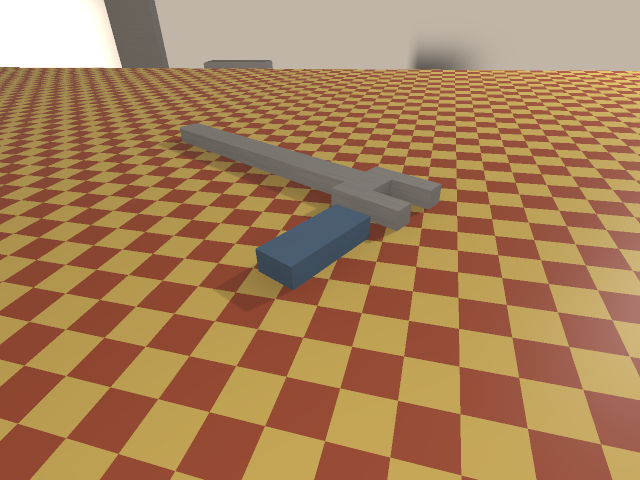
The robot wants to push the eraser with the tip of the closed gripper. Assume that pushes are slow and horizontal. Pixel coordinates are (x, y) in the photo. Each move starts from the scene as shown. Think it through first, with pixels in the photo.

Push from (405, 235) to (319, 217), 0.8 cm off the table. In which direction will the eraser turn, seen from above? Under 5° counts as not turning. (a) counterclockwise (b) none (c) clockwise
Center of mass: (316, 242)
Looking along the push, its line passes 2.1 cm right of the center of mass.
Pushing on the right turns it counterclockwise.
Answer: a

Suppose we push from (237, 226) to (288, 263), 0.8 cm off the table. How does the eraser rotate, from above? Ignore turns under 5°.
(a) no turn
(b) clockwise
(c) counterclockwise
Center of mass: (316, 242)
Looking along the push, its line passes 2.2 cm right of the center of mass.
Pushing on the right turns it counterclockwise.
Answer: c
